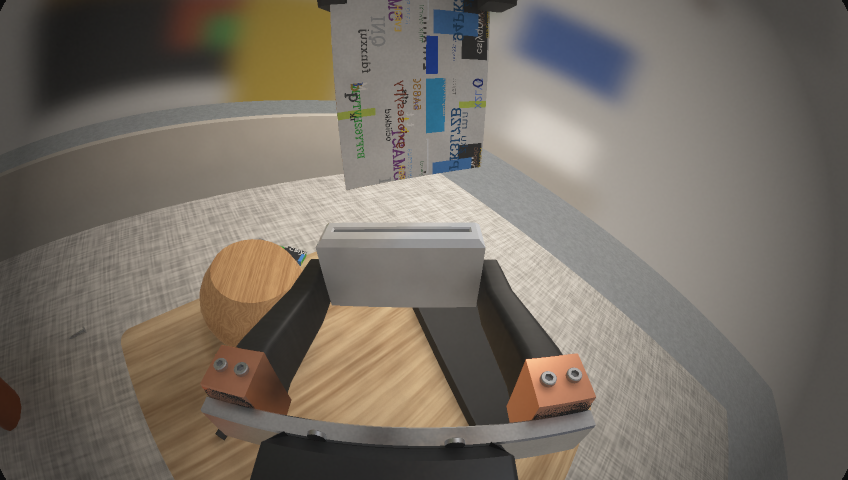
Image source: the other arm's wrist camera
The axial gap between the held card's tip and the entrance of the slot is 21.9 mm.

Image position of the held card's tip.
(418, 176)
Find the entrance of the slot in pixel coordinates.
(400, 229)
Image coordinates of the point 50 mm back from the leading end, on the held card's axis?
(417, 36)
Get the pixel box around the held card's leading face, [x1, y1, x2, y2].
[349, 166, 478, 189]
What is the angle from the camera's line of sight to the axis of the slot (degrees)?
56.8°
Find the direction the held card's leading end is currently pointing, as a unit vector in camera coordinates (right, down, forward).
[0.00, 0.82, 0.58]
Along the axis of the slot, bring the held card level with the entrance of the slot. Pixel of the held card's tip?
(419, 226)
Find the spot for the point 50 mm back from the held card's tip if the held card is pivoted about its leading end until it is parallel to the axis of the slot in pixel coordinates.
(417, 36)
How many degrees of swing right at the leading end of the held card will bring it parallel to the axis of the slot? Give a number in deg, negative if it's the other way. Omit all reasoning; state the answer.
0.0
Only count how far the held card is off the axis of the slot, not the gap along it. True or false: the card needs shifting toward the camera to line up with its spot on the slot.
True
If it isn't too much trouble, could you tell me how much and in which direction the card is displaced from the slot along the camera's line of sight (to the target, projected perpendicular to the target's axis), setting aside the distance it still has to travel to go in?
1.7 mm away from the camera
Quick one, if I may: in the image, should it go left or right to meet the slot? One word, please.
left
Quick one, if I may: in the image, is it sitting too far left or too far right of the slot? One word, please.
right
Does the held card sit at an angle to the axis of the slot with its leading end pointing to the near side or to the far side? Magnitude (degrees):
0.0°
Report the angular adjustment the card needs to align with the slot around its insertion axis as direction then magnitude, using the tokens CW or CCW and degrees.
CW 23.5
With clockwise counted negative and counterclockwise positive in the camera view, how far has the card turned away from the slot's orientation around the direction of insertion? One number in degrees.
+23.5°
